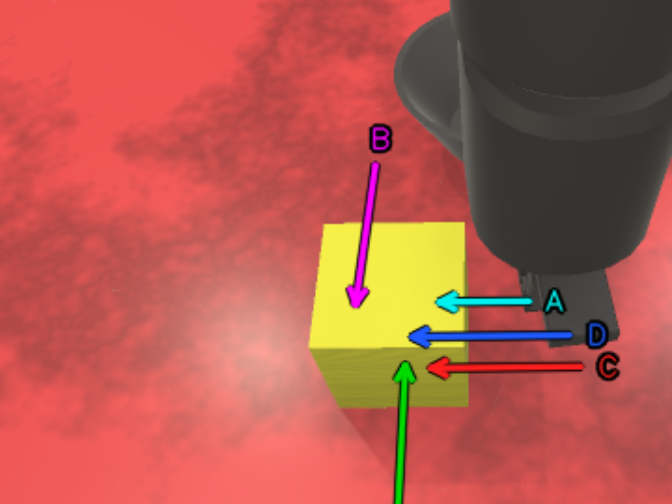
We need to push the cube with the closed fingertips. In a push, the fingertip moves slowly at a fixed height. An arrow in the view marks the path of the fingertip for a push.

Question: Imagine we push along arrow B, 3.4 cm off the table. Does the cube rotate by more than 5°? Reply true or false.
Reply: true
